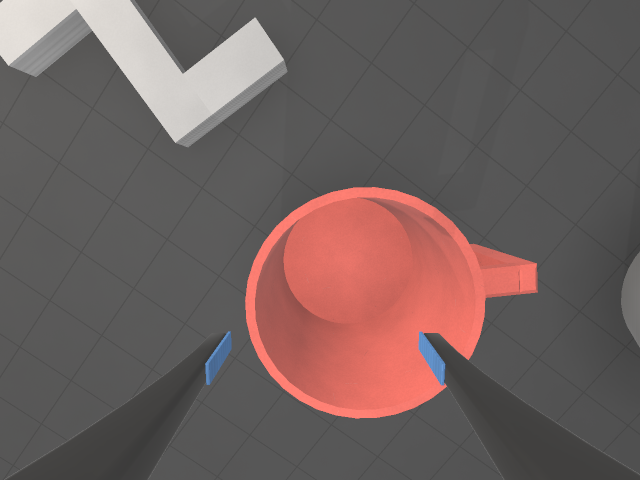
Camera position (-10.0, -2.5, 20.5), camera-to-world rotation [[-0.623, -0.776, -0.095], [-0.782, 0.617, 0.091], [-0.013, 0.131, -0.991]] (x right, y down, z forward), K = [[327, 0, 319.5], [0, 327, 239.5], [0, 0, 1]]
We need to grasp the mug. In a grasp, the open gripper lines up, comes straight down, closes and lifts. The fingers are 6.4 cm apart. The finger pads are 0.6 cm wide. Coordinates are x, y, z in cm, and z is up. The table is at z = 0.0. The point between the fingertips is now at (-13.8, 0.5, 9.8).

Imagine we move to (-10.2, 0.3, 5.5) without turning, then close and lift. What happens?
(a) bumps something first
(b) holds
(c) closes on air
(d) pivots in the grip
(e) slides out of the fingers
b

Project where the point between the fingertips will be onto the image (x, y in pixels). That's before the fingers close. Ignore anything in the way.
(279, 237)

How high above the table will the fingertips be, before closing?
5.5 cm
